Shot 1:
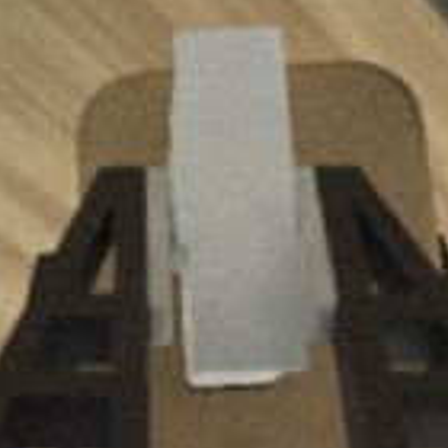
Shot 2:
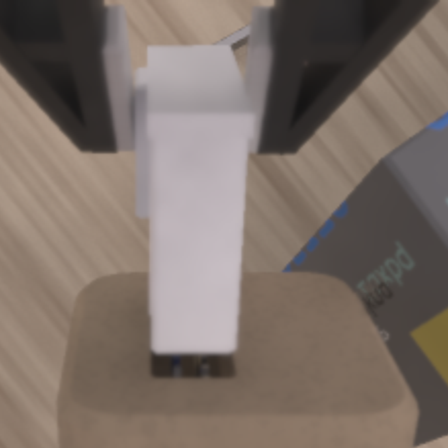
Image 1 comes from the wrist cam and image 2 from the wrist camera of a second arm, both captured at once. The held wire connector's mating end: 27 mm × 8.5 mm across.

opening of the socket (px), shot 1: (220, 253)
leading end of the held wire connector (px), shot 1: (221, 245)
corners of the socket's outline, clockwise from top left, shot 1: (167, 126), (253, 122), (275, 387), (185, 392)
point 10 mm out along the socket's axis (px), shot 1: (226, 228)
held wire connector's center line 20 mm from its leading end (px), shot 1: (237, 203)
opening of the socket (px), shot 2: (188, 327)
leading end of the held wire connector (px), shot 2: (188, 297)
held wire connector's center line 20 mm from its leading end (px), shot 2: (193, 108)
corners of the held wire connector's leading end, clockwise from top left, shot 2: (150, 251), (219, 251), (236, 354), (151, 354)
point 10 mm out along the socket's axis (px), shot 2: (190, 239)
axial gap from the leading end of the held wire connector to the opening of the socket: 3.5 mm
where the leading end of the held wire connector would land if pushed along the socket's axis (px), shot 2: (188, 327)
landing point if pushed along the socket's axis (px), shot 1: (219, 254)
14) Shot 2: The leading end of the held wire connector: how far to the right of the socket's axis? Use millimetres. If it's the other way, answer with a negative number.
-0.1
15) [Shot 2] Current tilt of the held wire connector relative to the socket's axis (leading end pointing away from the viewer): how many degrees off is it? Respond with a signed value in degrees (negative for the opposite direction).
4
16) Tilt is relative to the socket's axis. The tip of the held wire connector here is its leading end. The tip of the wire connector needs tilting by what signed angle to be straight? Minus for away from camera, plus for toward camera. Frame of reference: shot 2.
+4°
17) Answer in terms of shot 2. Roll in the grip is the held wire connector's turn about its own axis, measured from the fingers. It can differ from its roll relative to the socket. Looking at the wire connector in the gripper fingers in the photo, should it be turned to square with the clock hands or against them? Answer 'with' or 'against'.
with
